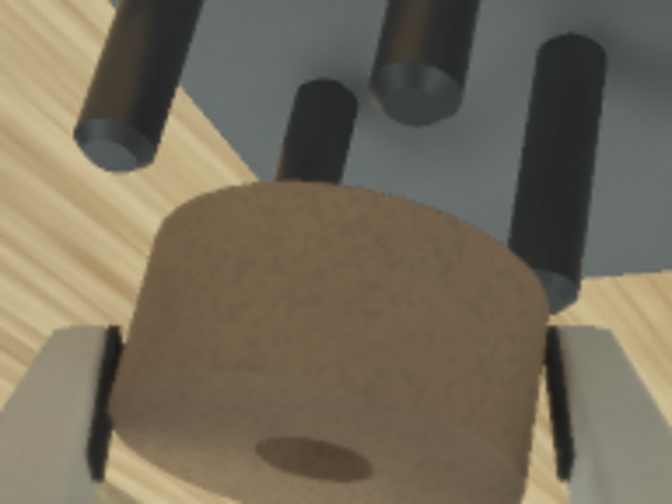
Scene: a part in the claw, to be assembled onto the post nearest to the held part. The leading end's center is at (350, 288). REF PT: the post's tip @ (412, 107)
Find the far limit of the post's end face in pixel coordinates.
(408, 125)
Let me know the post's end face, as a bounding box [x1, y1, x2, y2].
[381, 87, 443, 126]
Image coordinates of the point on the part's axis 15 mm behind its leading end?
(323, 417)
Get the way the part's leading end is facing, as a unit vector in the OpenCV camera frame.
[0.18, -0.90, 0.41]
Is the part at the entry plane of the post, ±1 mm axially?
no
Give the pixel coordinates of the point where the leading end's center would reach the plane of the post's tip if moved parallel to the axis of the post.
(393, 89)
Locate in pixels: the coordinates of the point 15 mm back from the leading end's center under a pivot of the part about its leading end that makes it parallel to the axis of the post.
(323, 414)
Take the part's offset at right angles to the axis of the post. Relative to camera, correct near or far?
Far
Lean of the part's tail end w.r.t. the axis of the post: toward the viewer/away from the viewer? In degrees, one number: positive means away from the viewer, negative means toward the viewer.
3
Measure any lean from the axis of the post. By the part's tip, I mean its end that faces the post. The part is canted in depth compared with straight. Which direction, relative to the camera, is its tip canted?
Toward the camera
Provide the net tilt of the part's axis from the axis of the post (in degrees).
4°
